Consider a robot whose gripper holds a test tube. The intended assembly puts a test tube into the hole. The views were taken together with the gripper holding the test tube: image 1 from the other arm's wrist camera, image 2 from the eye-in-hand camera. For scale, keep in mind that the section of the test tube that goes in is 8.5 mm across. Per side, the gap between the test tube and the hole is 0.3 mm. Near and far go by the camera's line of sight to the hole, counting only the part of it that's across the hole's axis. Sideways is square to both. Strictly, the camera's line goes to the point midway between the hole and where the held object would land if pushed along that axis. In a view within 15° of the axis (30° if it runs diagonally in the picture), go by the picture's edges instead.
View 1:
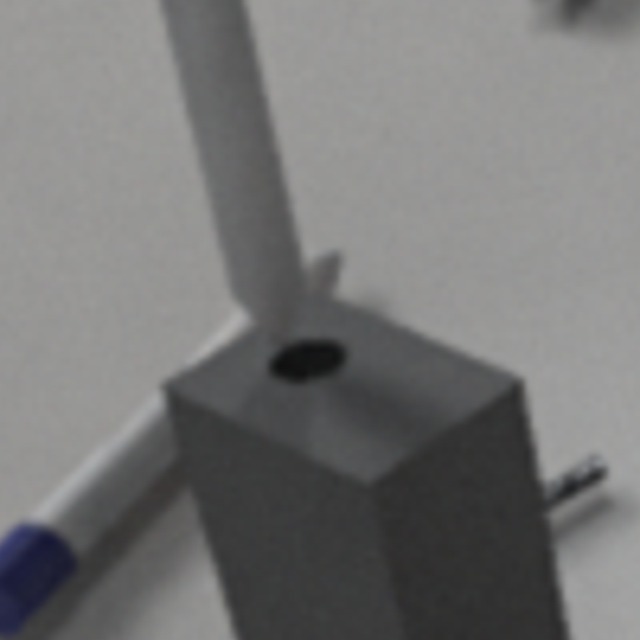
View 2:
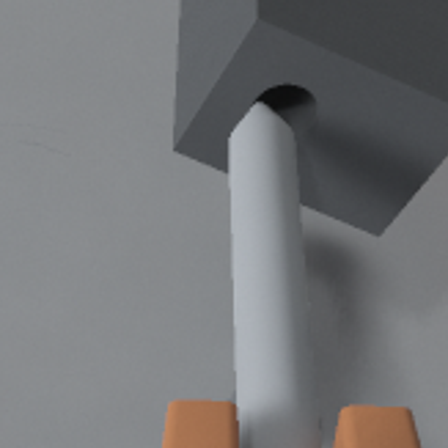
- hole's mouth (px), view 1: (308, 360)
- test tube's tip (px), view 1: (282, 341)
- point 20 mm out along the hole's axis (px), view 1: (271, 210)
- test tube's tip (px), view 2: (259, 109)
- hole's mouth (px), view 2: (284, 112)
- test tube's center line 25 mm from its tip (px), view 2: (266, 226)
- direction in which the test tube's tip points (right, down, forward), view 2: [0.11, -0.72, 0.68]
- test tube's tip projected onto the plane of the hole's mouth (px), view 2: (259, 103)
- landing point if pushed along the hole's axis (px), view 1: (284, 351)
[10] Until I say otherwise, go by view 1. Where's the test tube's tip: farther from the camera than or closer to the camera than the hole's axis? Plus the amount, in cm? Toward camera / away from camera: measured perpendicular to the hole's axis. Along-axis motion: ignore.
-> 0.29 cm farther
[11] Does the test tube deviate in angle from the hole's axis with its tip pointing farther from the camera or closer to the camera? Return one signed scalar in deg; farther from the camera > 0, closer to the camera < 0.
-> 1
